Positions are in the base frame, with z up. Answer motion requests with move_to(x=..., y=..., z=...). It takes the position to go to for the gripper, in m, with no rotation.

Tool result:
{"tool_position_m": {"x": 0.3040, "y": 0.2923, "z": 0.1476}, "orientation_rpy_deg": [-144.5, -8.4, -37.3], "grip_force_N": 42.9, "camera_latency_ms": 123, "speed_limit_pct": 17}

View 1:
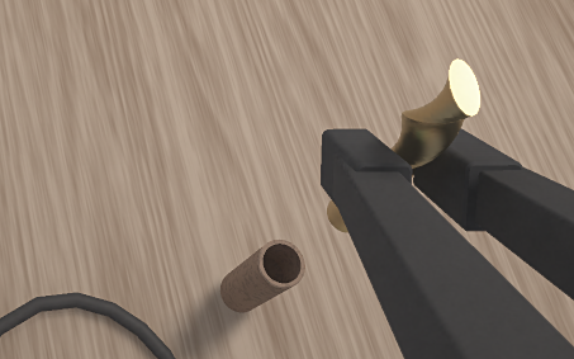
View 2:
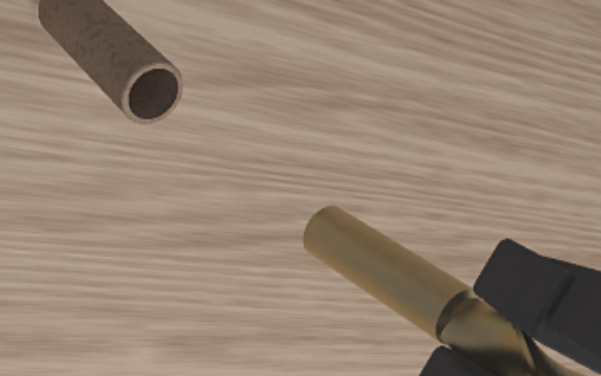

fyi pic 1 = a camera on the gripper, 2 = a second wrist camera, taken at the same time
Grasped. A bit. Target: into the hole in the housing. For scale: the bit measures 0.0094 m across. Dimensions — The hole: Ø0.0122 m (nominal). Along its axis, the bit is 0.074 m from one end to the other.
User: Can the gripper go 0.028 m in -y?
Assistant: move_to(x=0.3040, y=0.2643, z=0.1476)

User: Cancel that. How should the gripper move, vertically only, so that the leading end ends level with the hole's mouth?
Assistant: move_to(x=0.3040, y=0.2923, z=0.0857)
